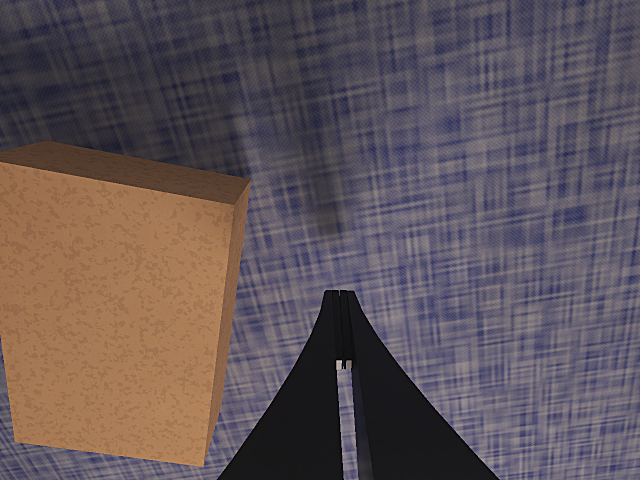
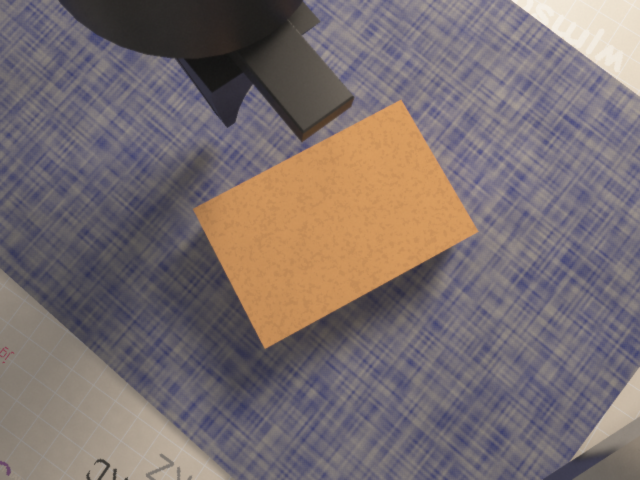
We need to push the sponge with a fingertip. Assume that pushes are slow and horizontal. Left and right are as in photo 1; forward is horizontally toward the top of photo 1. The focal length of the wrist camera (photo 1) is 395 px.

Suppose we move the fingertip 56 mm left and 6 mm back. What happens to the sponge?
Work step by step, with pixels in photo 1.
The push goes from (339, 294) to (175, 308).
In photo 1, it goes mostly left.
The center of mass is at (130, 313).
The push's line passes through the center of mass.
Pushing left, through the center of mass, slides it with almost no turn.
Answer: It slides along with almost no turn.

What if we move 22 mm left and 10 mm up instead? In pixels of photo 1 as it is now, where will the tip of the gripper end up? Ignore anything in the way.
(271, 311)

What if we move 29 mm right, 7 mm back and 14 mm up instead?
(433, 337)

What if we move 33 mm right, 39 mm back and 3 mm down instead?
(421, 378)
